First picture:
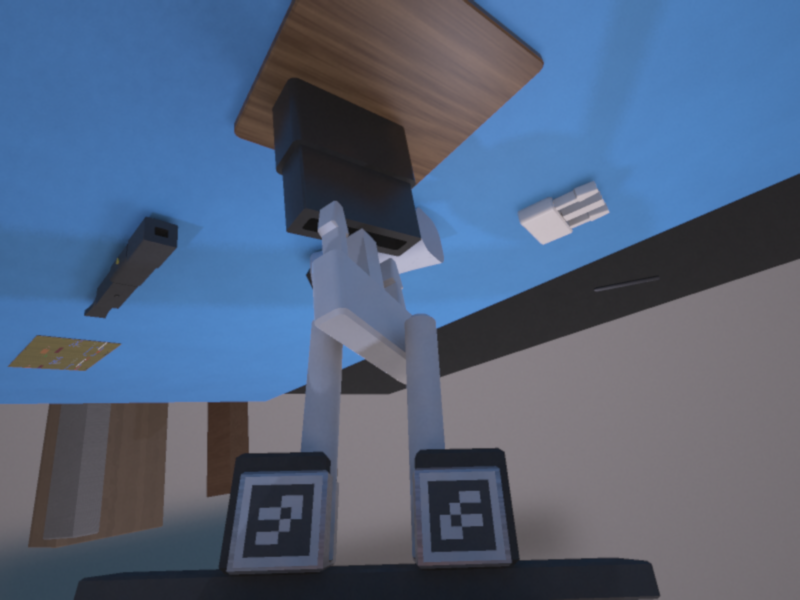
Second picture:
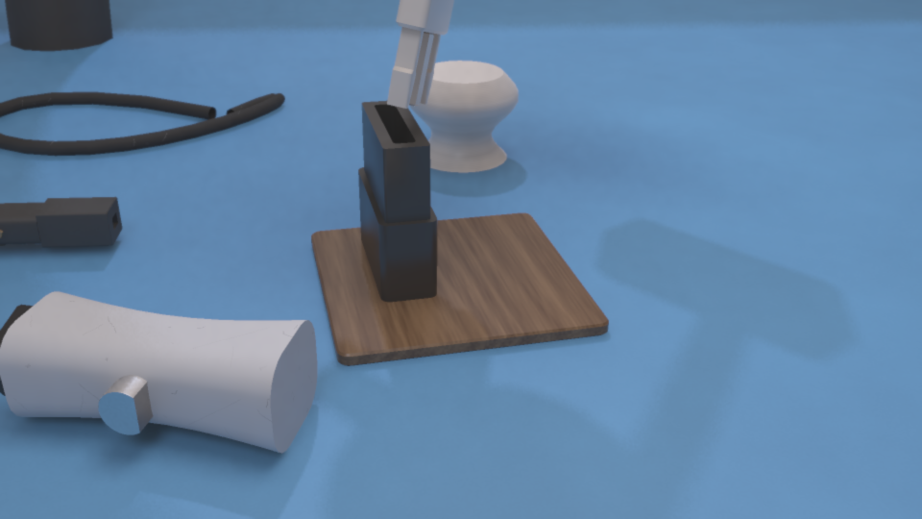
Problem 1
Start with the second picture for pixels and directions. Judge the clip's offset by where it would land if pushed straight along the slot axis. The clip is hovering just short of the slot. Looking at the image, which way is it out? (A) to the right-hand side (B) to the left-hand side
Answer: A
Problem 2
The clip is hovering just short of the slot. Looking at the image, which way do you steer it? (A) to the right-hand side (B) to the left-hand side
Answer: B
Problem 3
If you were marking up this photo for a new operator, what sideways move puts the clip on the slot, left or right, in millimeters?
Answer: Left, 5 mm
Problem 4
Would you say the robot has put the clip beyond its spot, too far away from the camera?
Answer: Yes
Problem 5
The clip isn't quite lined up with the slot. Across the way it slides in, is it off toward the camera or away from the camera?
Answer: away
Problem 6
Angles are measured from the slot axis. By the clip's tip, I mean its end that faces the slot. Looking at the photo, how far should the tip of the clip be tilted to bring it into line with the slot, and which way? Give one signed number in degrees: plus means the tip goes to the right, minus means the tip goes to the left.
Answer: 12°
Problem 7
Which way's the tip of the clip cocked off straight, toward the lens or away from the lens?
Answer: Toward
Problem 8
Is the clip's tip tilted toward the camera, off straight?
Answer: Yes.
